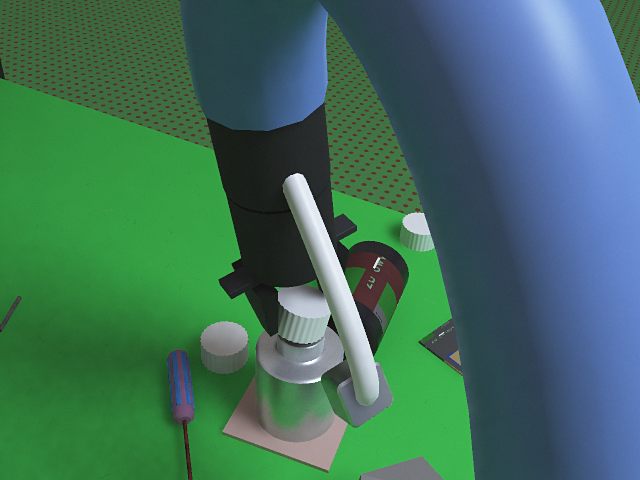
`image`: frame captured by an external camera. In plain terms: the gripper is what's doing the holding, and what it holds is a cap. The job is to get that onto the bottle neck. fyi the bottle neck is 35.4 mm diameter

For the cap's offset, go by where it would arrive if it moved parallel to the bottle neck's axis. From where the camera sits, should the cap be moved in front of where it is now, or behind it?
behind
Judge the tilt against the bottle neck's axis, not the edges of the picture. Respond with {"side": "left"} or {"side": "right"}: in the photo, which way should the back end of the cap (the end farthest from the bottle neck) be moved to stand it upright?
{"side": "left"}
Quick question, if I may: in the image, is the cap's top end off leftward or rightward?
It is off 10° rightward.
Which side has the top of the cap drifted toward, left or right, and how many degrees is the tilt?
Right, 10°
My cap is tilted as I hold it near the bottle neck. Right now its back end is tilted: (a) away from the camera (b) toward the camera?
a
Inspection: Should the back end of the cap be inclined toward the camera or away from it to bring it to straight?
The back end should be inclined 8° toward the camera.
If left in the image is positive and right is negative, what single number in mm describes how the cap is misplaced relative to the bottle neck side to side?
+3.1 mm
